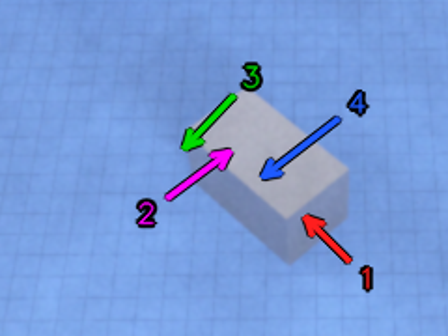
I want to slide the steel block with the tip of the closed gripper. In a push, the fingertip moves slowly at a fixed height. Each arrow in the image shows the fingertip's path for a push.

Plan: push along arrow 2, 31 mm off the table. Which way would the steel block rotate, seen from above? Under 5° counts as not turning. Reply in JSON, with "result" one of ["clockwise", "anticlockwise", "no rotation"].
{"result": "clockwise"}
